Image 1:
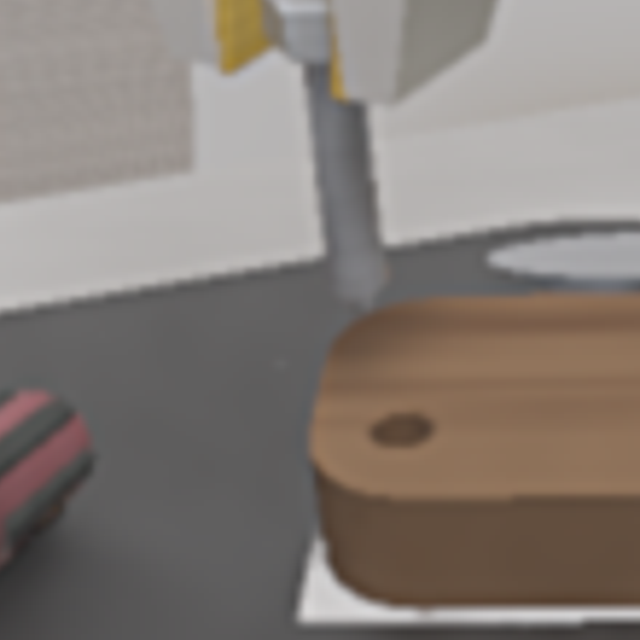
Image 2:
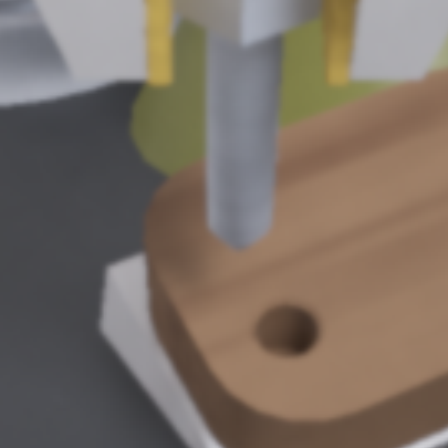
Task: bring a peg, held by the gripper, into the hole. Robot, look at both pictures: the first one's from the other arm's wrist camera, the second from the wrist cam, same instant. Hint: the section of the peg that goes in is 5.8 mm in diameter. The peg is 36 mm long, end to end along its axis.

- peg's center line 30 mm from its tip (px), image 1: (329, 33)

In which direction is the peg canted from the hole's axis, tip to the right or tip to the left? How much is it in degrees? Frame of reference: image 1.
0°
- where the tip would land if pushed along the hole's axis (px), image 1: (370, 402)
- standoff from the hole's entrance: 11 mm
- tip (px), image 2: (239, 241)
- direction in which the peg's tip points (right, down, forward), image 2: [0.00, 0.46, 0.89]

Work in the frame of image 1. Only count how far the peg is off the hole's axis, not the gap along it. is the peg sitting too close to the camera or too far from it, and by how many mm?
too far from the camera, 5 mm

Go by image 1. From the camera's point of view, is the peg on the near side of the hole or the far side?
The far side.
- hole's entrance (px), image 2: (287, 327)
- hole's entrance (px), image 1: (401, 426)
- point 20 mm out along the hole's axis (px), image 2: (299, 195)
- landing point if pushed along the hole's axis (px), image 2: (237, 309)
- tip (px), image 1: (359, 308)

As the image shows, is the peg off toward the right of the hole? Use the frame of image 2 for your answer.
No

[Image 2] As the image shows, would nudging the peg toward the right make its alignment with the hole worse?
No
